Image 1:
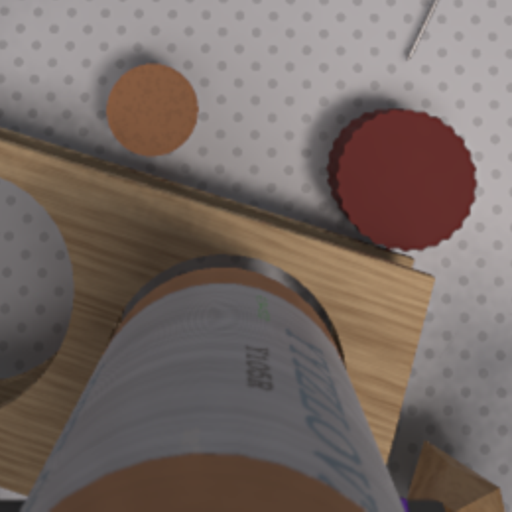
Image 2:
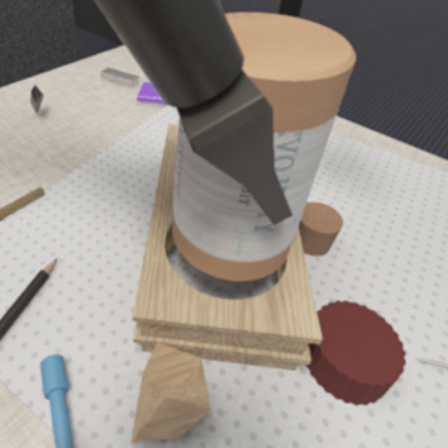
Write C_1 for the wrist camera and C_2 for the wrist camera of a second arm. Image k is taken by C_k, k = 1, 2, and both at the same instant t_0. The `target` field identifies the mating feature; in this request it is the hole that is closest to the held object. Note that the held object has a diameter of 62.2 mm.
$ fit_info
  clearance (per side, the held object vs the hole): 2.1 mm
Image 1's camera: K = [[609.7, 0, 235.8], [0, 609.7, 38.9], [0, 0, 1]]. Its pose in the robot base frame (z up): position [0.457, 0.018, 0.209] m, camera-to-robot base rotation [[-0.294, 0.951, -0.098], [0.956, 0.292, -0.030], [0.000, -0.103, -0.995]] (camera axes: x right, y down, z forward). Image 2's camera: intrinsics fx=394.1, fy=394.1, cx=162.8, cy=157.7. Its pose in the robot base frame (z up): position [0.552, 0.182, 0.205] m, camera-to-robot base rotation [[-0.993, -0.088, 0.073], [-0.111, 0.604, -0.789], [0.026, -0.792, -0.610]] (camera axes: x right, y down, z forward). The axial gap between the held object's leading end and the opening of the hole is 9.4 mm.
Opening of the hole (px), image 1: (224,381)
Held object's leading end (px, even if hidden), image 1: (222,391)
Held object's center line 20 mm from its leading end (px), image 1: (220,433)
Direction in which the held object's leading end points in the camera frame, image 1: [0.00, 0.11, 0.99]
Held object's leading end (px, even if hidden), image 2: (229,233)
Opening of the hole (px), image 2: (225,245)
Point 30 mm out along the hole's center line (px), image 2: (232,206)
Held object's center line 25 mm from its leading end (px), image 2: (236,199)
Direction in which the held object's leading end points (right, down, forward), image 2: [-0.03, 0.79, 0.61]
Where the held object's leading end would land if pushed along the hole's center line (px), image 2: (227,245)
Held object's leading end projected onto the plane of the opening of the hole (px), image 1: (223,375)
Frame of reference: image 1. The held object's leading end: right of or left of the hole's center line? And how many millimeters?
0.3 mm left
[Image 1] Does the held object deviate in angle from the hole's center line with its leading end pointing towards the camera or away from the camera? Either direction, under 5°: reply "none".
none
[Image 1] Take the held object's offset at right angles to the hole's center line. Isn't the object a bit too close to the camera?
Yes
